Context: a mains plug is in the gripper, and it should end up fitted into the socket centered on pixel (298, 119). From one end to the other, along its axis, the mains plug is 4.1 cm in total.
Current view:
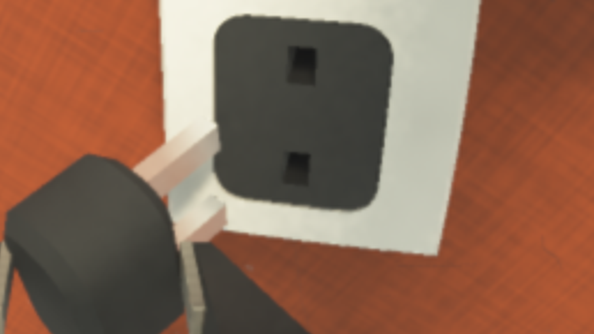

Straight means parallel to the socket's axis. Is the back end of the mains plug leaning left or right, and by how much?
Left, 27°
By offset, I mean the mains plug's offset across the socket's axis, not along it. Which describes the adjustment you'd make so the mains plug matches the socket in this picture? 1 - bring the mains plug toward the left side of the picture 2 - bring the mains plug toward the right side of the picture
2
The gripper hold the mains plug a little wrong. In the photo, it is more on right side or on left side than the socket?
Left side
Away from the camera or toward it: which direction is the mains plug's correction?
Toward the camera.
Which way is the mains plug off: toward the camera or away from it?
Away from the camera, 14 mm.
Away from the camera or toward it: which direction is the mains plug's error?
Away from the camera.
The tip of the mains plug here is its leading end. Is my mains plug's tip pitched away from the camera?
No.
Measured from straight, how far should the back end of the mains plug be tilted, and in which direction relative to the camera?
23°, toward the camera
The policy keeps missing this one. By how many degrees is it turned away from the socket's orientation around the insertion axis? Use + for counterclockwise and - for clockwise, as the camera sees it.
-3°
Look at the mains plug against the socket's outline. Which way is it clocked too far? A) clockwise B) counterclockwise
A
